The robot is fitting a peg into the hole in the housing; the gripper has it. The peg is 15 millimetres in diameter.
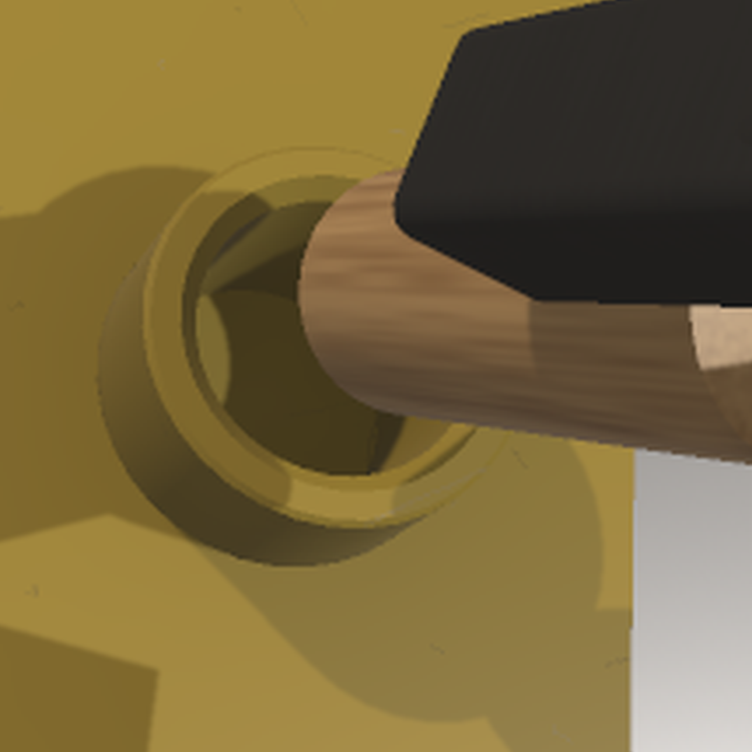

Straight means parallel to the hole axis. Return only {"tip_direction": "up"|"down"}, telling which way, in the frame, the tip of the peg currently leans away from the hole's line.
{"tip_direction": "up"}

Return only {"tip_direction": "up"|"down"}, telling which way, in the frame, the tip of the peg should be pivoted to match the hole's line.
{"tip_direction": "down"}

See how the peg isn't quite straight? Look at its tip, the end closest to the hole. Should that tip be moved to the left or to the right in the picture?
Right

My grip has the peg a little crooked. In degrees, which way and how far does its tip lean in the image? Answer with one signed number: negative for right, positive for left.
7°

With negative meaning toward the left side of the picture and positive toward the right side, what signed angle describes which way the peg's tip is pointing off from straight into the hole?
-7°

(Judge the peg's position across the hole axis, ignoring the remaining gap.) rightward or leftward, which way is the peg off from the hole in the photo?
rightward

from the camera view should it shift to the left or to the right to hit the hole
to the left
